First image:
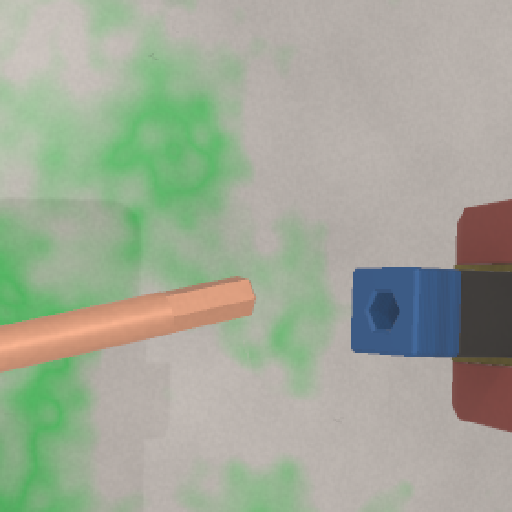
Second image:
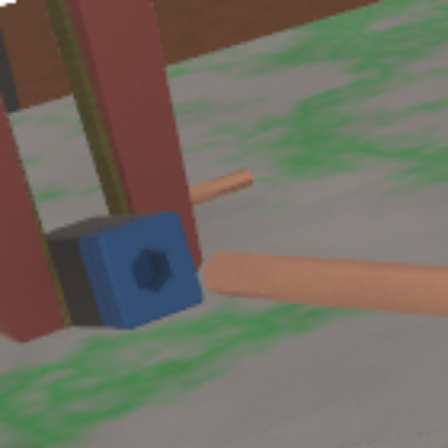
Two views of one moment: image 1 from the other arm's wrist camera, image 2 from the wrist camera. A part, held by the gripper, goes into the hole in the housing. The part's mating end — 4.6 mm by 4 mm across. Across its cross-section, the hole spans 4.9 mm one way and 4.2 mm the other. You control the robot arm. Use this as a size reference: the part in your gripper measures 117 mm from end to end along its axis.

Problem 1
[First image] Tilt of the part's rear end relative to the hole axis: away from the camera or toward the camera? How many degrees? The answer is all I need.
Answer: 8° away

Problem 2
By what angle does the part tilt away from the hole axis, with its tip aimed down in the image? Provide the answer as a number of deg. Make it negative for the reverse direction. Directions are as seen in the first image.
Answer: -13

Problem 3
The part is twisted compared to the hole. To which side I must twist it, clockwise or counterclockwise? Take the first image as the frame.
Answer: Counterclockwise

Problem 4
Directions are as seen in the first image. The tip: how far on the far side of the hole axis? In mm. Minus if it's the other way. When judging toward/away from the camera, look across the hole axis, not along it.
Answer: 0

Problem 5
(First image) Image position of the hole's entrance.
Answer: (381, 310)

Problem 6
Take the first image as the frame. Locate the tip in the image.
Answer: (246, 295)

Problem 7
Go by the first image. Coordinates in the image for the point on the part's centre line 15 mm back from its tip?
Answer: (120, 322)

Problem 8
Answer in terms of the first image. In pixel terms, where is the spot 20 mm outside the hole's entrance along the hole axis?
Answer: (237, 306)

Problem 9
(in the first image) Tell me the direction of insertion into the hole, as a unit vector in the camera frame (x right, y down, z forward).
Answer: [0.90, 0.03, 0.43]

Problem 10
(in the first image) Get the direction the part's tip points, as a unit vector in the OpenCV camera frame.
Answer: [0.93, -0.19, 0.30]

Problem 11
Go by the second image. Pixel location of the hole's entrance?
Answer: (153, 270)

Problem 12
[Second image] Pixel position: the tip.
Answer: (218, 273)

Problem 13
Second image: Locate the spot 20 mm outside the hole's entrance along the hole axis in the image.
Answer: (233, 268)

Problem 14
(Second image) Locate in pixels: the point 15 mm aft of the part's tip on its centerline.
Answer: (318, 281)

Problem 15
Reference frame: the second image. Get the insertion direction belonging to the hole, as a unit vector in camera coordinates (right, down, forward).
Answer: [-0.41, -0.02, 0.91]

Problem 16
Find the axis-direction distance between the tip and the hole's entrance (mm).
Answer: 19

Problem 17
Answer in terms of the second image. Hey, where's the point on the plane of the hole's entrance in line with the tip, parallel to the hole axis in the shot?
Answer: (143, 274)

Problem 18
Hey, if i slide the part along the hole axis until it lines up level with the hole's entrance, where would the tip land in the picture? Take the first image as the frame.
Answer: (381, 299)

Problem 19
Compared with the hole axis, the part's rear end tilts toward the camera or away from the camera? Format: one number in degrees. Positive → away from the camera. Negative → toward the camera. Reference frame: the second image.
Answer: +15

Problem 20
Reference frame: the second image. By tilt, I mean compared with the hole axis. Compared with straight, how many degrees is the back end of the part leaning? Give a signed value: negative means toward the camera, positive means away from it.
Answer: +15°
